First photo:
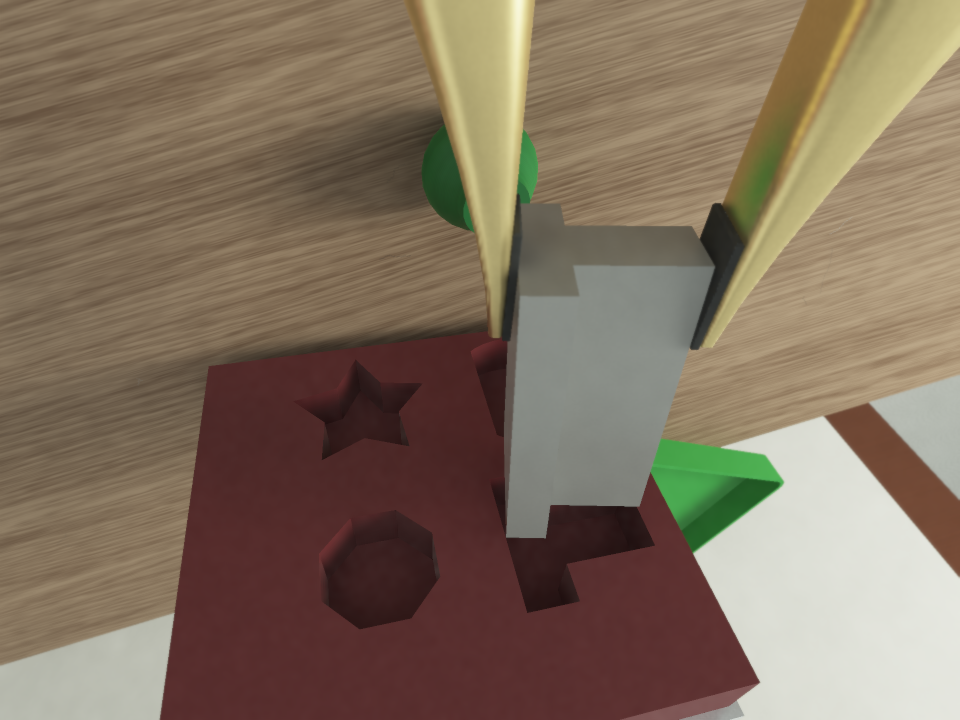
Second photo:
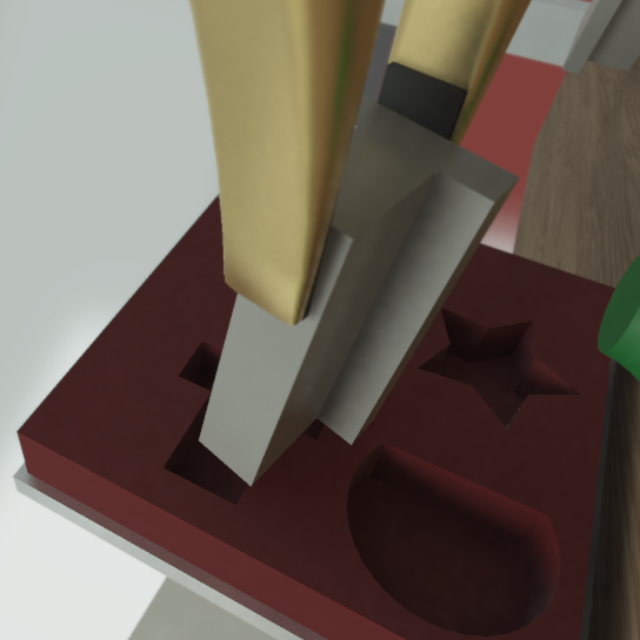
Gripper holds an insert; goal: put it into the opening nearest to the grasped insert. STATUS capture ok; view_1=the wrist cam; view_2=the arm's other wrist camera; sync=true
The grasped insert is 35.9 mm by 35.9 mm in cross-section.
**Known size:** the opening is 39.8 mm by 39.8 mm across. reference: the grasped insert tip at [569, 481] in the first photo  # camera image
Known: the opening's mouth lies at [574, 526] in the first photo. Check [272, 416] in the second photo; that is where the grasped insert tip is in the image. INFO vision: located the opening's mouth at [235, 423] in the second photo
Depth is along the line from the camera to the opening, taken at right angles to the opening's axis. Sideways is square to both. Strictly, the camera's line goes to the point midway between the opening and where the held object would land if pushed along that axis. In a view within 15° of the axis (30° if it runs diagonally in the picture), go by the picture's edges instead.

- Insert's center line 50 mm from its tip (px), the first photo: [592, 342]
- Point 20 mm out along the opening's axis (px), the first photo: [587, 488]
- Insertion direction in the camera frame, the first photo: [-0.04, 0.70, 0.71]
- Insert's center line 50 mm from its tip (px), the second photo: [330, 270]
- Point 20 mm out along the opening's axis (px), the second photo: [242, 375]
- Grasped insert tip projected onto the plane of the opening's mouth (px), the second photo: [267, 437]
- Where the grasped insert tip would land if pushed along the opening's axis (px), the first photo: [563, 499]
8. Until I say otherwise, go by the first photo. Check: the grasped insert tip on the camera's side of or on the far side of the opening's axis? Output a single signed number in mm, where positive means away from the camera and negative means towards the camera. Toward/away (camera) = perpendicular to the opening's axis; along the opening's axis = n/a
7.2
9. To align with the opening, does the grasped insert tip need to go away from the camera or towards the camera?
Towards
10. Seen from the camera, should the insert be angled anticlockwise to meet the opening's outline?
Yes
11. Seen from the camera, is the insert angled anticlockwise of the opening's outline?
No
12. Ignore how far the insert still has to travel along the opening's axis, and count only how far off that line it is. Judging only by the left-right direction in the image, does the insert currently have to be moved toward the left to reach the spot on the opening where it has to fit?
No
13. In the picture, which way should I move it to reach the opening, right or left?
right
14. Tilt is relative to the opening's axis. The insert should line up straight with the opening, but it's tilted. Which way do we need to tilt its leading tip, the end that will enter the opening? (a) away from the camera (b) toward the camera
a
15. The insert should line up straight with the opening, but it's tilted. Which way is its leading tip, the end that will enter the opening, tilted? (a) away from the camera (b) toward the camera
b
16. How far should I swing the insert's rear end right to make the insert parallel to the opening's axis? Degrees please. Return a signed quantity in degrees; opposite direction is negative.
4.1
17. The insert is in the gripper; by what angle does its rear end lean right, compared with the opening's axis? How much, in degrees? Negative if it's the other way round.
-4.1
